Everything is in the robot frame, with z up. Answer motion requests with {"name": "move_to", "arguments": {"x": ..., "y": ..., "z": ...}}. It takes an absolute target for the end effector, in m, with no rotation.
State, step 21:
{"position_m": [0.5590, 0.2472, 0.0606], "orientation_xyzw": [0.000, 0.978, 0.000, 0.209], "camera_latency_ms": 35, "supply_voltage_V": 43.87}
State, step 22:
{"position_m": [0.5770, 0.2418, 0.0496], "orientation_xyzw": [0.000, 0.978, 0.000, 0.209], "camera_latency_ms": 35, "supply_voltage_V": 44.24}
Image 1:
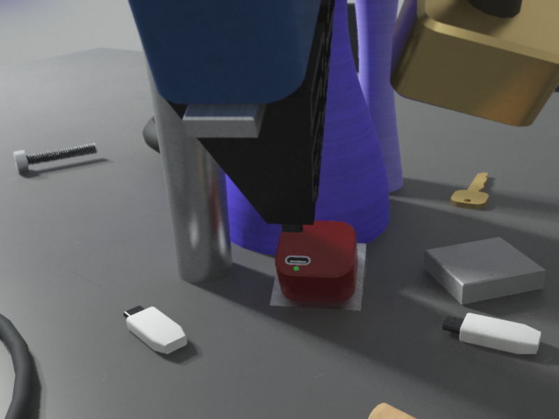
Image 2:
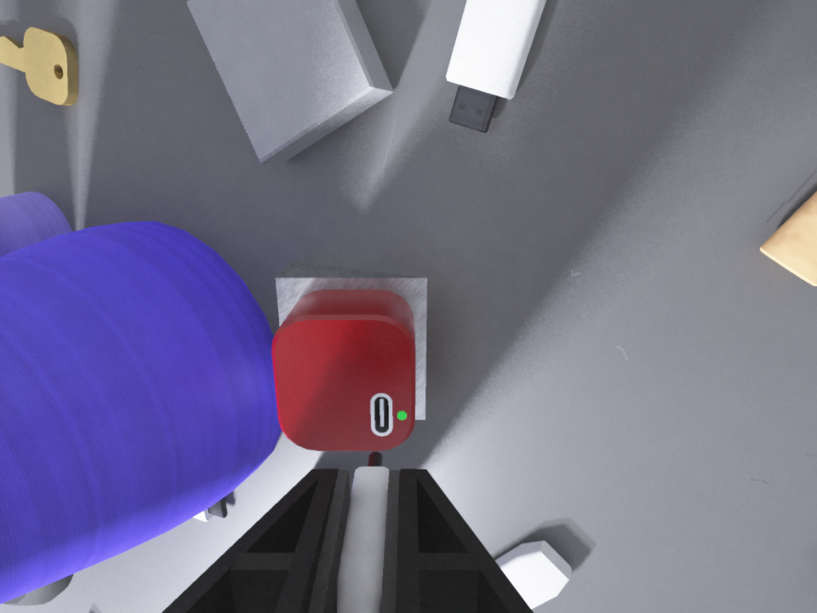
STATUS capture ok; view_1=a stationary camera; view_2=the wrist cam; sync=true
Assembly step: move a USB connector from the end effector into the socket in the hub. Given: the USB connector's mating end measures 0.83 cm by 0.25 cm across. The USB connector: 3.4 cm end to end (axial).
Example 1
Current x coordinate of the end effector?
0.5770 m
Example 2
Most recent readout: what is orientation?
[0.000, 0.978, 0.000, 0.209]
